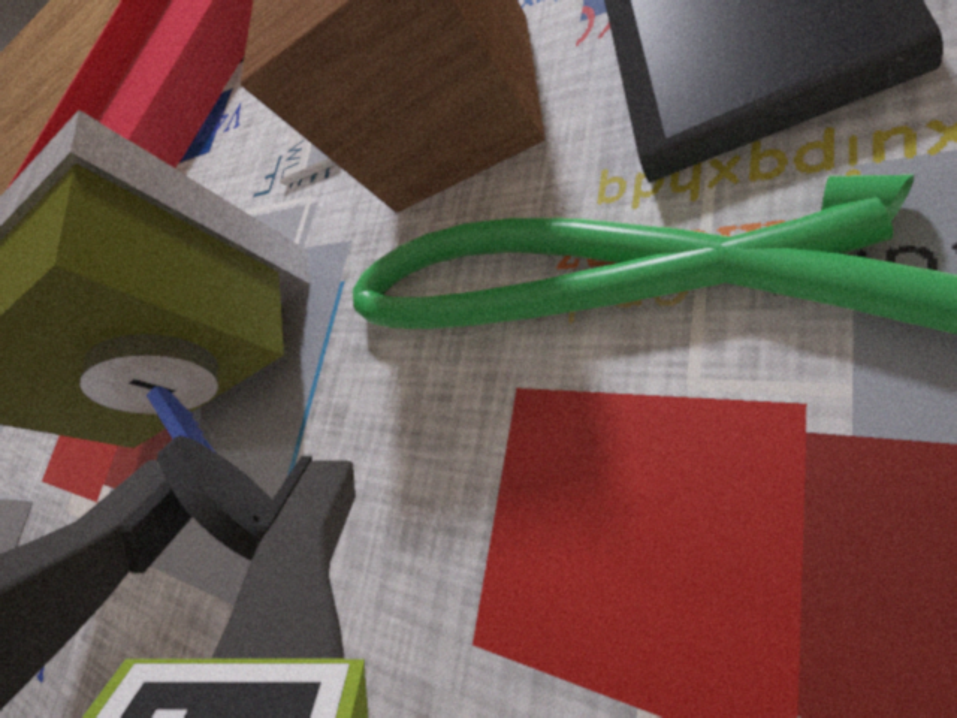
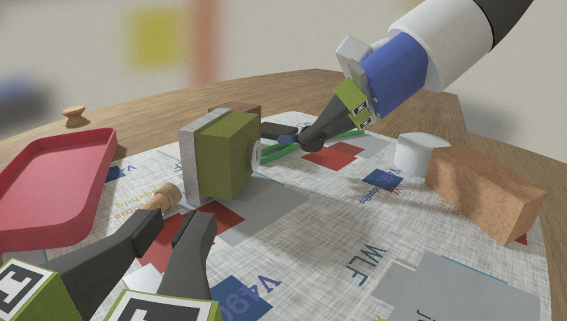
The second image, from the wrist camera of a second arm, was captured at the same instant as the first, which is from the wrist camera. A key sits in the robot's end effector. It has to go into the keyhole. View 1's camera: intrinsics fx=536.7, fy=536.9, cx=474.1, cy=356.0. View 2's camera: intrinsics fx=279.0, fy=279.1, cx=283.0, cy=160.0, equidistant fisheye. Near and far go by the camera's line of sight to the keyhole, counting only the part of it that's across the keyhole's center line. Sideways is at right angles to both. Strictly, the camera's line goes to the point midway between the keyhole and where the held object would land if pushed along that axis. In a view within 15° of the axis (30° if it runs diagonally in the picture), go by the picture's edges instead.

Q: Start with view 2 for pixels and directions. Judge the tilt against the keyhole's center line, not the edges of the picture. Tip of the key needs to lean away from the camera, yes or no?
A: Yes
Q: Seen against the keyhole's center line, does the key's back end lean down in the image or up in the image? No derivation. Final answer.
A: up
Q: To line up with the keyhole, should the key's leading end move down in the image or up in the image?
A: down
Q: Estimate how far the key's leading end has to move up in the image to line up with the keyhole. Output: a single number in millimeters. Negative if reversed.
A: -13.8
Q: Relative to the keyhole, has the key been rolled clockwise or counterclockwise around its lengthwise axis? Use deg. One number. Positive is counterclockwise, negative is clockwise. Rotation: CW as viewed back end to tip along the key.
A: -19
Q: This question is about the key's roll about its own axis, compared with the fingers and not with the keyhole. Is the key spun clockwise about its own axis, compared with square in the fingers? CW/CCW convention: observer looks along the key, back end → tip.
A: no
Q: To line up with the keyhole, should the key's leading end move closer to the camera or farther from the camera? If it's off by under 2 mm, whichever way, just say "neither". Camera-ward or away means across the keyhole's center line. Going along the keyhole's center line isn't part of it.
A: closer
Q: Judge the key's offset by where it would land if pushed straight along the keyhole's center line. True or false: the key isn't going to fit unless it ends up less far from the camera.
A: True
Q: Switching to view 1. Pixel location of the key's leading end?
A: [163, 394]
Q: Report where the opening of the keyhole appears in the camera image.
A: [152, 386]
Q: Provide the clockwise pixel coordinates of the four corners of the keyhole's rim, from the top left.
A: [127, 383], [134, 378], [176, 390], [169, 394]
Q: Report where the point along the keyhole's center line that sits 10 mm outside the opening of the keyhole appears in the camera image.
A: [149, 429]
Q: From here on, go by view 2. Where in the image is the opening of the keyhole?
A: [256, 155]
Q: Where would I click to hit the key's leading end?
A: [277, 141]
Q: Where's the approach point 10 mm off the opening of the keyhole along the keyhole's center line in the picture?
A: [269, 157]
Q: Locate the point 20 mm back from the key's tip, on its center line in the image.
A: [299, 139]
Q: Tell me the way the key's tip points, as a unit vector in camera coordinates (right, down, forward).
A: [-0.93, 0.08, -0.37]
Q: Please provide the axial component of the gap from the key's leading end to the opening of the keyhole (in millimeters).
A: 12.1
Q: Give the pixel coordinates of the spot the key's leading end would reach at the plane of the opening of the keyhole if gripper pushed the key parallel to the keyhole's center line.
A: [263, 139]
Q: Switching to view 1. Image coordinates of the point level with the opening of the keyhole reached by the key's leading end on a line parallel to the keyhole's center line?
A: [167, 339]
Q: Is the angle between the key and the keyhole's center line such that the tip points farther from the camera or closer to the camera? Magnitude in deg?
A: 30° farther
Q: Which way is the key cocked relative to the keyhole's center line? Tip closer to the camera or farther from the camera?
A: farther
